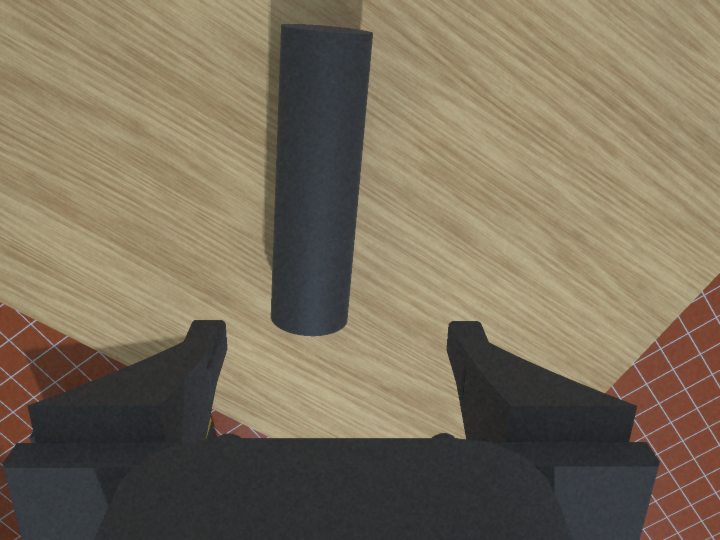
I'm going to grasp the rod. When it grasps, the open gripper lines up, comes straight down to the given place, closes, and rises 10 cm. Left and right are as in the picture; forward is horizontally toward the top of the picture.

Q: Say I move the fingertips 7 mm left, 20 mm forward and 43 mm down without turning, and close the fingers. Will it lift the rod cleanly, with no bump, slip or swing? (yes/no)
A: no
